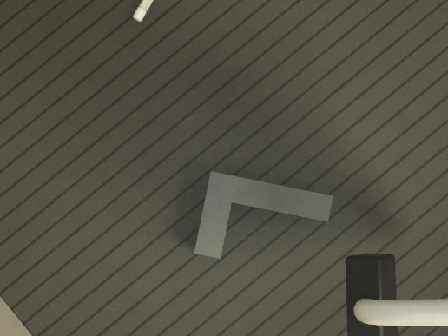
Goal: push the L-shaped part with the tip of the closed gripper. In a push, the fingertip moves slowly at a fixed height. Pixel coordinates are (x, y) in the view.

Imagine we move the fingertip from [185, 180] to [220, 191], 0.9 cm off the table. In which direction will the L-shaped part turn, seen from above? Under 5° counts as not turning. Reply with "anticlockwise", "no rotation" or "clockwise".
no rotation
